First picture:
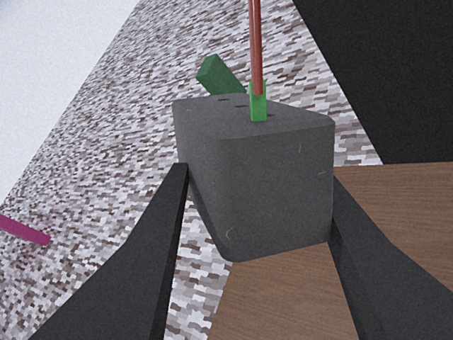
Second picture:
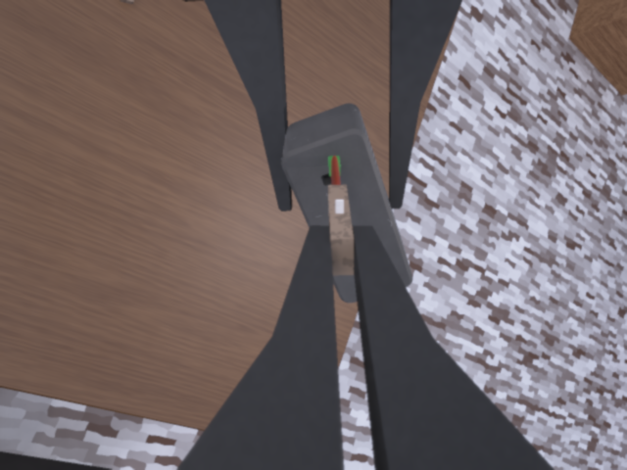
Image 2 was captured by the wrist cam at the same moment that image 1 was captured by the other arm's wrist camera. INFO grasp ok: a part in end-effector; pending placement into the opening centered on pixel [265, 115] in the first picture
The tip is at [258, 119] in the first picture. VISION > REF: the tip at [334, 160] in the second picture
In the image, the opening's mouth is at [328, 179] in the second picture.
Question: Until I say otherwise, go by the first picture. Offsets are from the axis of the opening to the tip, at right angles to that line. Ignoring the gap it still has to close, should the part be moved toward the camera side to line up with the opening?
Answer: No

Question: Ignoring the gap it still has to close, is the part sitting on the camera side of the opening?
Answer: Yes

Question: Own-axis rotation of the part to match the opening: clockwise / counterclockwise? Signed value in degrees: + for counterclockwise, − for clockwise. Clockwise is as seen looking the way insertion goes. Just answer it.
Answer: 18

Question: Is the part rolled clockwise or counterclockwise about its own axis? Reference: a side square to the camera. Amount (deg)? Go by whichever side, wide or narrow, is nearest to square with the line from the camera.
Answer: Unclear from this view: somewhere between 12° clockwise and 19° counterclockwise. I'd look again from closer, or from another side.

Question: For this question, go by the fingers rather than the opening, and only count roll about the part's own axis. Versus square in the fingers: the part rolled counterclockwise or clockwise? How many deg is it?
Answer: 3° counterclockwise
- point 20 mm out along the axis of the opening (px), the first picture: [263, 38]
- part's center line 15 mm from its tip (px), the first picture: [256, 58]
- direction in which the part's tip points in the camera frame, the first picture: [0.07, 0.94, 0.33]
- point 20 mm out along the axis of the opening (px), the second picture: [329, 203]
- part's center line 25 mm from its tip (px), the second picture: [336, 190]
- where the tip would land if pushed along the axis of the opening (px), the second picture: [334, 160]
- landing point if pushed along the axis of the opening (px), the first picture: [258, 121]
